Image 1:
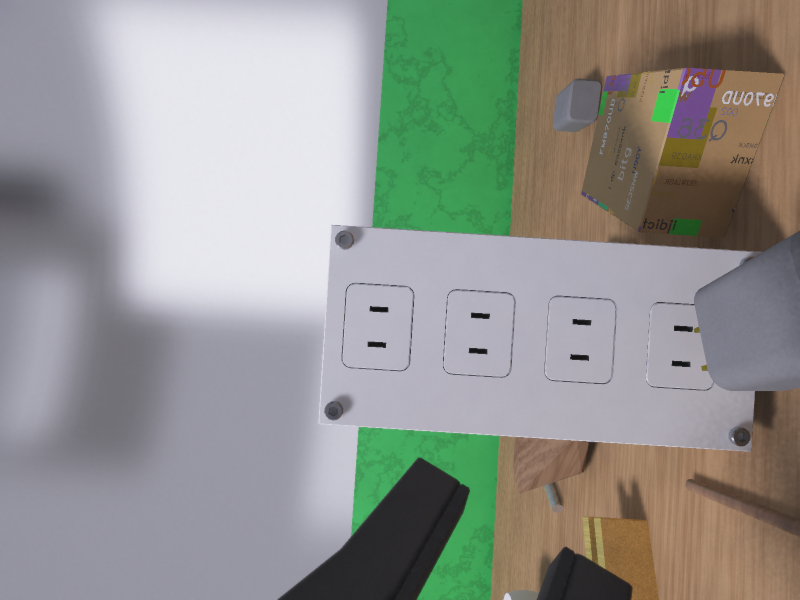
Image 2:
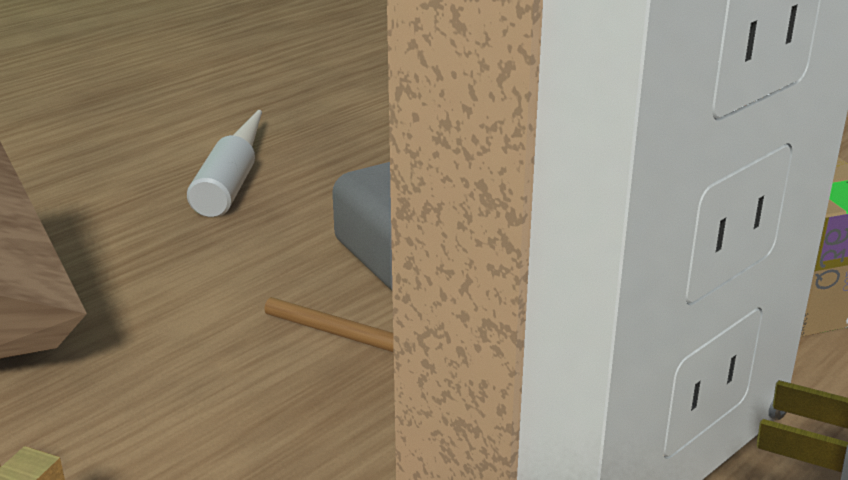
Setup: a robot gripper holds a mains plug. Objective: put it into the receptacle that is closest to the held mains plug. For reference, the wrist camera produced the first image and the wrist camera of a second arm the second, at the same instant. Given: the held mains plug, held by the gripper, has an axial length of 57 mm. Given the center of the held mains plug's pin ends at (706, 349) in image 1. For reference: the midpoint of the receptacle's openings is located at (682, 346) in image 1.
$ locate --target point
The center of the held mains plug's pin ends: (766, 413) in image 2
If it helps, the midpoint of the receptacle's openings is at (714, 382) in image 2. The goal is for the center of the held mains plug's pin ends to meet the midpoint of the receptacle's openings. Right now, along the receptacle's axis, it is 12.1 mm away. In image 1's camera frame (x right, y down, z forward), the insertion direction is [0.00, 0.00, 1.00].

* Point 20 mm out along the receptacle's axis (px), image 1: (720, 352)
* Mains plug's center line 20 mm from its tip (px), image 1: (748, 334)
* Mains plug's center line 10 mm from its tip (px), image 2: (819, 427)
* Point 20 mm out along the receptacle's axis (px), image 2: (803, 429)
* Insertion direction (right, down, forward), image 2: [-0.69, -0.36, 0.63]
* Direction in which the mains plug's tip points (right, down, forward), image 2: [-0.88, -0.21, 0.44]
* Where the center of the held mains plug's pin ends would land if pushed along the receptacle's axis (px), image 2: (713, 385)
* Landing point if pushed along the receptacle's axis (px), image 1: (684, 346)
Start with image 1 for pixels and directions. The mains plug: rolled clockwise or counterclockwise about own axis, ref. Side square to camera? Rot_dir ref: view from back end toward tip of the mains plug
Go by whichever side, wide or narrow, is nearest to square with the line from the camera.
Clockwise
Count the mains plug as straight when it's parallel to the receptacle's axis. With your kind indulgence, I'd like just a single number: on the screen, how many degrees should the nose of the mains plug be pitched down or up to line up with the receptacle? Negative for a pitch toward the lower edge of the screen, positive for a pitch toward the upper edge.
+18°
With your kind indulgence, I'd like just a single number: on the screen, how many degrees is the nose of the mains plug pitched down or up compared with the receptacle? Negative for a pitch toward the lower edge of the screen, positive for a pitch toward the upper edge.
-18°
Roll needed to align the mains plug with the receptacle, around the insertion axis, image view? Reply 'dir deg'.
cw 4
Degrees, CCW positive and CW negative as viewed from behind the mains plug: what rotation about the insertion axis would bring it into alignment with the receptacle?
-4°
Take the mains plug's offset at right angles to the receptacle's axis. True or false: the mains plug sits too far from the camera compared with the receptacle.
True
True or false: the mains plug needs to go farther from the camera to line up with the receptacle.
False
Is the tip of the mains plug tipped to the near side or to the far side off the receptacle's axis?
Far side
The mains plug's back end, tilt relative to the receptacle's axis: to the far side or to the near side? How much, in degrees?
4 deg to the near side
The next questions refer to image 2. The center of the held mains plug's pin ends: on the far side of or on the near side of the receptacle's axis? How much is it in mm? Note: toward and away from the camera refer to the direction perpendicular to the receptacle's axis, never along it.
0.5 mm to the far side
